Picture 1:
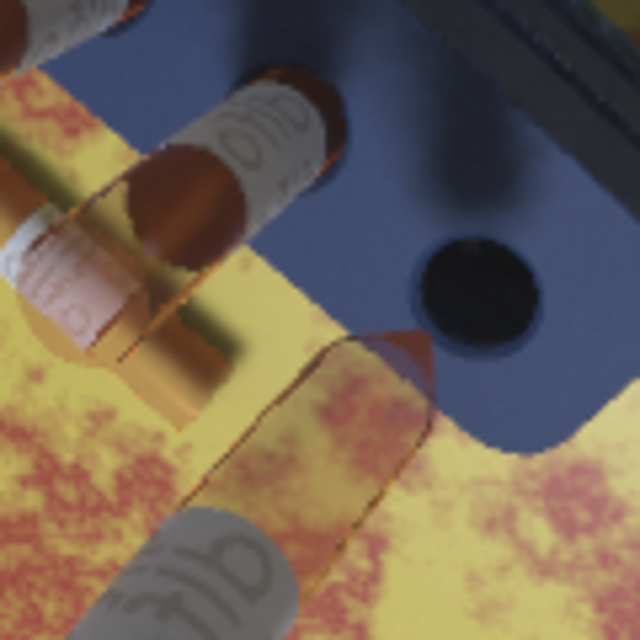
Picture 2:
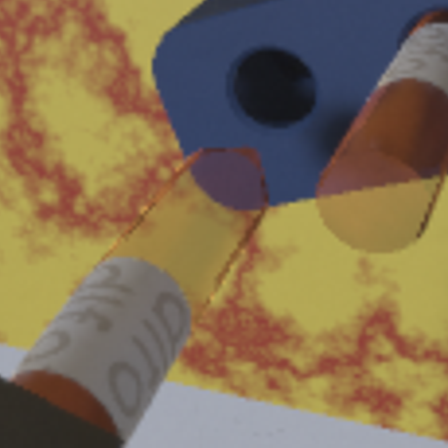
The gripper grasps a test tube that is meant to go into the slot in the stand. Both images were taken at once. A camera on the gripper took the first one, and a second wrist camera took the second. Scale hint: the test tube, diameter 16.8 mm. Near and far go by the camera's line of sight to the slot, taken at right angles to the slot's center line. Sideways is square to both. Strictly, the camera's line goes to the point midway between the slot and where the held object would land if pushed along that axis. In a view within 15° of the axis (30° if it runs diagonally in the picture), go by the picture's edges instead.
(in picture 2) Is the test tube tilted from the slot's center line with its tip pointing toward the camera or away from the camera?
away
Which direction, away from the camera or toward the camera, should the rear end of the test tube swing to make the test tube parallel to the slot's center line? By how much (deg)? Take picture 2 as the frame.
away, 5°
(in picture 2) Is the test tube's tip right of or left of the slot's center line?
right
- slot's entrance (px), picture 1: (475, 297)
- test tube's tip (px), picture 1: (417, 343)
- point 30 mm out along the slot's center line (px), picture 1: (411, 393)
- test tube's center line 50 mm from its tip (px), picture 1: (233, 566)
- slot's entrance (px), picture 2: (272, 92)
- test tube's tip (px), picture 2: (248, 157)
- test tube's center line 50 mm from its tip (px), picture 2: (141, 302)
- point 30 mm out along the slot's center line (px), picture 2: (217, 161)
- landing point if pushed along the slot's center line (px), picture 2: (291, 100)
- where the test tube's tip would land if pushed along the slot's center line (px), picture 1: (470, 269)
